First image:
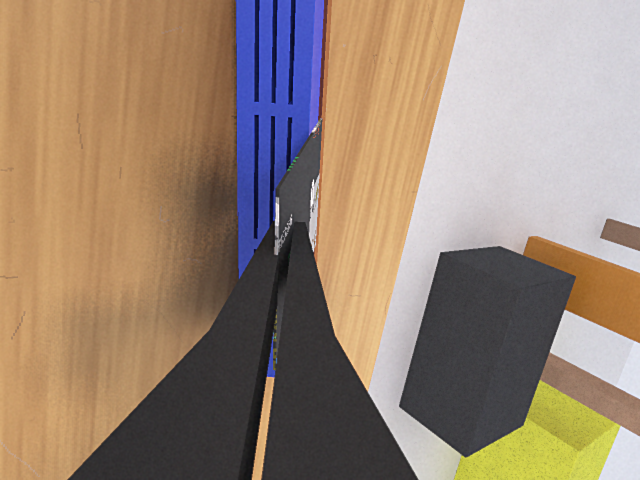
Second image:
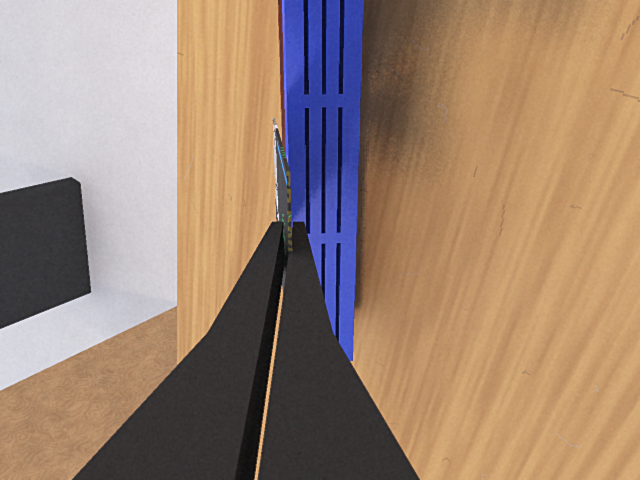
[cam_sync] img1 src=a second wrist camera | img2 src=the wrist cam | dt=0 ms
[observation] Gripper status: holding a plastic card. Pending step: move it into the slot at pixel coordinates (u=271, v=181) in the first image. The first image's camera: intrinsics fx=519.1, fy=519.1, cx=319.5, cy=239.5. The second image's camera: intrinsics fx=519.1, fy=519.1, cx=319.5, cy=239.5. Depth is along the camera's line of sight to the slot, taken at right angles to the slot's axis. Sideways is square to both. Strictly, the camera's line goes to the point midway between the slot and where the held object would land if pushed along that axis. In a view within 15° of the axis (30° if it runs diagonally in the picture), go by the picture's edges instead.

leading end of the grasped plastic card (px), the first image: (317,184)
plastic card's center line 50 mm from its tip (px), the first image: (298,232)
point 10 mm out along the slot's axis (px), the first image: (267,188)
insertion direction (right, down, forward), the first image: [0.08, -0.39, 0.92]
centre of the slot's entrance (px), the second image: (323,173)
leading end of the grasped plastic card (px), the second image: (276,184)
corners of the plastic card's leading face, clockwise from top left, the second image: (272,121), (275,121), (279,242), (277,242)
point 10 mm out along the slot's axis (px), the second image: (325,180)
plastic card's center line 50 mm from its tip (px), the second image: (283,226)
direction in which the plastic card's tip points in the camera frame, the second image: [-0.12, -0.37, 0.92]
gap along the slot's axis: 7 mm
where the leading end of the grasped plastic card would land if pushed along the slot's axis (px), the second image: (275,179)
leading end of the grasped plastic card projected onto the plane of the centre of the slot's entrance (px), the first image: (319,179)
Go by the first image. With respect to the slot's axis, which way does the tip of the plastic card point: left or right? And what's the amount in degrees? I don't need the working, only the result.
right, 2°
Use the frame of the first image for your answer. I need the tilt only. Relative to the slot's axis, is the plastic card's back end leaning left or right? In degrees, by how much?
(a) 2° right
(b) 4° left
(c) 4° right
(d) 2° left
d
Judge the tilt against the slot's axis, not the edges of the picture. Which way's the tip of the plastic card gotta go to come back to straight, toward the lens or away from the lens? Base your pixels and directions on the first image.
Away
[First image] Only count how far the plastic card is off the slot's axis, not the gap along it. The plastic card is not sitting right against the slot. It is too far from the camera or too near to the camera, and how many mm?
Too near to the camera, by 9 mm.
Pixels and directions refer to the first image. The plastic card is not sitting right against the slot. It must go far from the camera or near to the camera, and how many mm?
Far from the camera, by 9 mm.
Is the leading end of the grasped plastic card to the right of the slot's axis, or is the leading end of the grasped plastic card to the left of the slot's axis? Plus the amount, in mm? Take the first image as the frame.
right, 18 mm
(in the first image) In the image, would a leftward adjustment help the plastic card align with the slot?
Yes
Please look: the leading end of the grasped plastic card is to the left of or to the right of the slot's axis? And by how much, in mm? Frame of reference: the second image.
left, 20 mm
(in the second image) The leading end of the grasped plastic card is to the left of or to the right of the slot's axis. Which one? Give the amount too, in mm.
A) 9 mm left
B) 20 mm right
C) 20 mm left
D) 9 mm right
C
